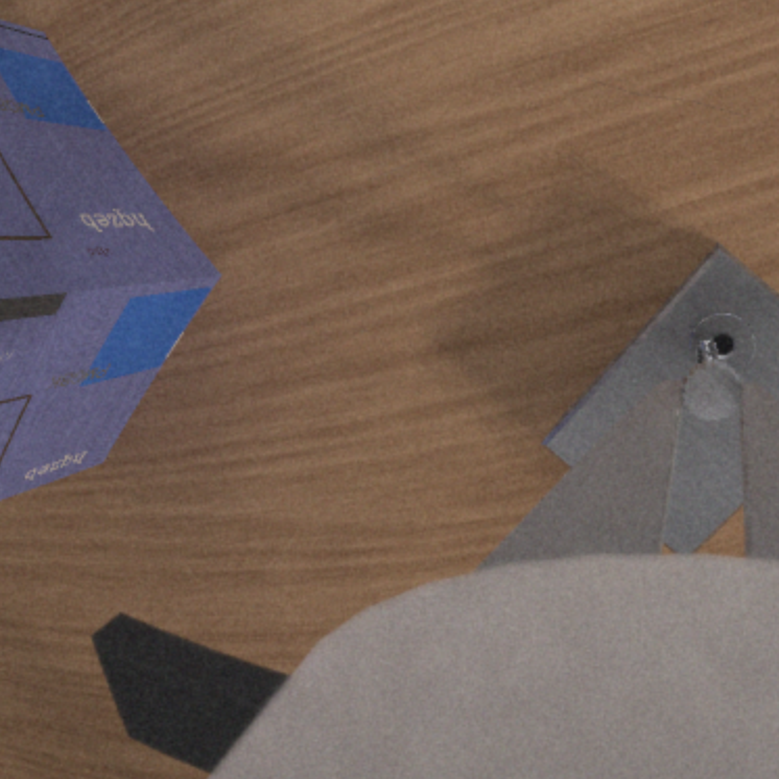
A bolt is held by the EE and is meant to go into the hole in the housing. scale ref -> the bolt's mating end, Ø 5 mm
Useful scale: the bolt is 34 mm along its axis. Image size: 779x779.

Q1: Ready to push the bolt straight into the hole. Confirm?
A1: Not yet. Swing the bolt's back end 3° left and 4° up in the image, pivoting on its tip. Shift the bolt 3.9 mm right and 0.8 mm up in the image. Then guide it straight in.

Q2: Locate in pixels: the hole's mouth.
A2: (722, 345)

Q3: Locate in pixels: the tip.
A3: (706, 349)

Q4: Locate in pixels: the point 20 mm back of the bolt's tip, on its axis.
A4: (709, 373)

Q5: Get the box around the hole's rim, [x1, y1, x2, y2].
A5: [711, 334, 733, 356]

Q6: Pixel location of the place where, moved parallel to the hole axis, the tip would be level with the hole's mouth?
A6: (706, 348)

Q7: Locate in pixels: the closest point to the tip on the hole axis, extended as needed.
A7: (722, 346)

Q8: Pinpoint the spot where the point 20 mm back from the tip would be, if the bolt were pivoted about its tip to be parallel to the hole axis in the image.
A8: (705, 366)

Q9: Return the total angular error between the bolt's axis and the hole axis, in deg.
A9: 5
